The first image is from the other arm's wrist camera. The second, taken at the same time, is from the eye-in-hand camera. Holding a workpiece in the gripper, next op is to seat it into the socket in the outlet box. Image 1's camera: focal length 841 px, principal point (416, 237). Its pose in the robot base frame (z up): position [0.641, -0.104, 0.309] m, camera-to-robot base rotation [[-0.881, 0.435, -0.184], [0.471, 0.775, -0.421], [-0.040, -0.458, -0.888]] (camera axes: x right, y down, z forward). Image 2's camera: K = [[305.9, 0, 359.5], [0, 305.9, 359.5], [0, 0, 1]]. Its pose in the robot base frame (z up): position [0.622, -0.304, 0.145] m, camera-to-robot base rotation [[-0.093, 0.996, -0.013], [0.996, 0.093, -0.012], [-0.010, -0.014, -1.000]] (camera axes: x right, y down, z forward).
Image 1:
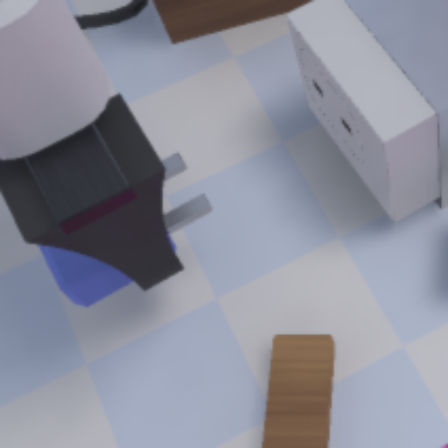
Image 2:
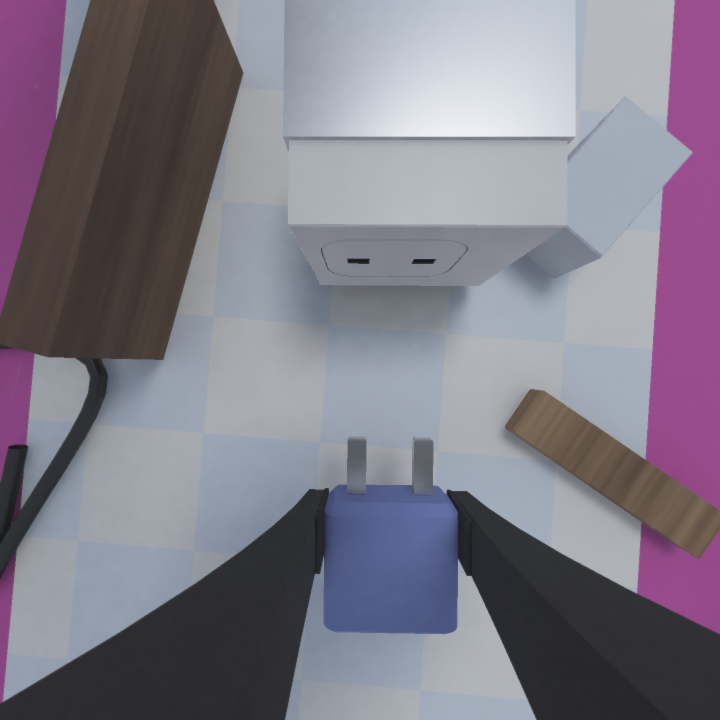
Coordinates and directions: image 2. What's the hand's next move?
It's lined up and straight, so push it straight in.
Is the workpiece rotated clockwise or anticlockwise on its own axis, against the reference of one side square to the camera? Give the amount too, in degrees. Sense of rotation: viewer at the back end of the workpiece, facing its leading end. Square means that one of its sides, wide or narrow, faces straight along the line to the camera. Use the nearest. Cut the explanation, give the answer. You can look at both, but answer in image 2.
clockwise, 5 degrees
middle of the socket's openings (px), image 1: (332, 106)
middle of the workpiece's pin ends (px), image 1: (195, 180)
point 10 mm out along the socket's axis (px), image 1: (309, 118)
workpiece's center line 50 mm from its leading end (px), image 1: (72, 247)
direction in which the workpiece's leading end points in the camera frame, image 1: [0.84, -0.50, 0.22]
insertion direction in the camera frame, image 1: [0.84, -0.50, 0.22]
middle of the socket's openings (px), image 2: (391, 261)
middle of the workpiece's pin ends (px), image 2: (389, 438)
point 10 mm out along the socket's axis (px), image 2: (390, 290)
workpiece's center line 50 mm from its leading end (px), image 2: (388, 587)
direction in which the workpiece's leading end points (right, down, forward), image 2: [0.01, -1.00, 0.01]
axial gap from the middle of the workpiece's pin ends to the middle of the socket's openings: 60 mm
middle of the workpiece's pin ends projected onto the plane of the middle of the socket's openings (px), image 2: (391, 261)
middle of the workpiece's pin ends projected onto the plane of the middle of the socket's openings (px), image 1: (332, 107)
